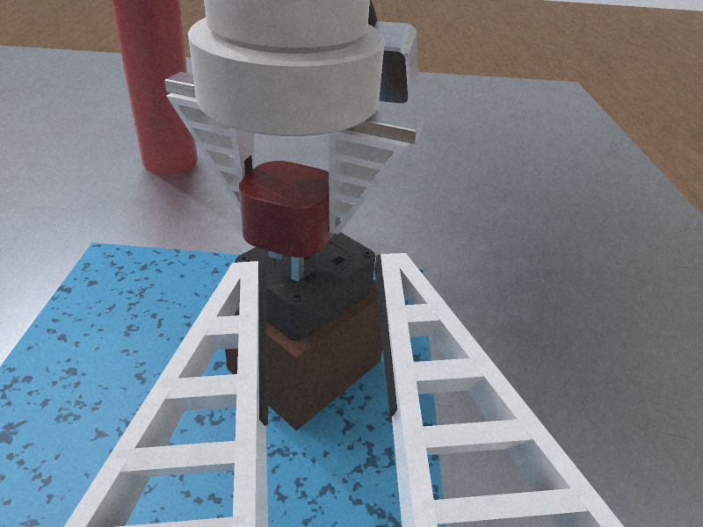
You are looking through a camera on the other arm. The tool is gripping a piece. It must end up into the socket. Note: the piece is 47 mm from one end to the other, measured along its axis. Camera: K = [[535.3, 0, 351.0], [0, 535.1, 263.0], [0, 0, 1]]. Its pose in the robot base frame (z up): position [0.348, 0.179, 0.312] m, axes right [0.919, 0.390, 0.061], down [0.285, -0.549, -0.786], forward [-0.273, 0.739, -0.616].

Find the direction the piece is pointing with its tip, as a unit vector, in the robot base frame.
[0.00, 0.00, -1.00]
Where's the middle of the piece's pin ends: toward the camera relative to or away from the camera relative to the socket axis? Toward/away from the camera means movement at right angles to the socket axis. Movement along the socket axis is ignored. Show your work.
Tip at (289, 260), socket at (312, 260)
Gap along the axis ≈ 9.1 mm
Pushed straight in, it lands at (290, 273)
Its miss has a component of 13.5 px toward the camera
Scale that way ≈ 1.13 px/mm
Offset = 13.5 / 1.13 = 11.9 mm
=> Toward
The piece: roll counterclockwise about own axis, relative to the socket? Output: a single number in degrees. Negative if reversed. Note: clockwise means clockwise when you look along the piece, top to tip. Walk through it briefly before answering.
Across its tip, its midline runs from (270, 255) to (309, 266)
Matched to the socket, that would run from (275, 251) to (304, 270)
So it's rolled about 23° counterclockwise
=> 23
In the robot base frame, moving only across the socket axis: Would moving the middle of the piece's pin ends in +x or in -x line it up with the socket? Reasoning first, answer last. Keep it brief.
Move right ≈ 12.2 mm, along [0.89, 0.46, 0.00]
Move away from the camera ≈ 11.9 mm, along [-0.46, 0.89, 0.00]
x: 12.2 × 0.89 + 11.9 × -0.46 = 5.4 mm
=> +x
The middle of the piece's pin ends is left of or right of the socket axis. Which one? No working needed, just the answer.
Left
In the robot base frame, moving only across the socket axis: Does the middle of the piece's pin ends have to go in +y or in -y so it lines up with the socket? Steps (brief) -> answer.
Move right ≈ 12.2 mm, along [0.89, 0.46, 0.00]
Move away from the camera ≈ 11.9 mm, along [-0.46, 0.89, 0.00]
y: 12.2 × 0.46 + 11.9 × 0.89 = 16.2 mm
=> +y
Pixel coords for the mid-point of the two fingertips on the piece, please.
(290, 218)
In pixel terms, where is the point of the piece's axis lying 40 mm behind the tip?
(289, 195)
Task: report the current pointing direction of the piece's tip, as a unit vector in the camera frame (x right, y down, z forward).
[-0.06, 0.79, 0.62]
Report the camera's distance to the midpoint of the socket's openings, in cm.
30.0 cm
